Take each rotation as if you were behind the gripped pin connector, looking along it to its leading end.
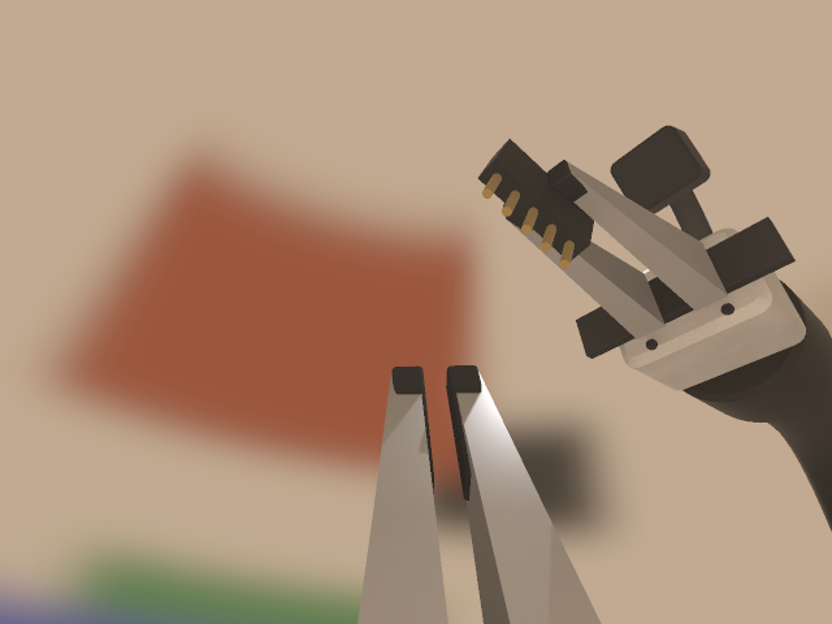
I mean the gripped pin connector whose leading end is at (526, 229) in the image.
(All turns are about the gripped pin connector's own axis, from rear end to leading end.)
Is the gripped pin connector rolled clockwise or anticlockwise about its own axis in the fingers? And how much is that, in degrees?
8° clockwise
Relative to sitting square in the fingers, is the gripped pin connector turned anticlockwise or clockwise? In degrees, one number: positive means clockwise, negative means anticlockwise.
8
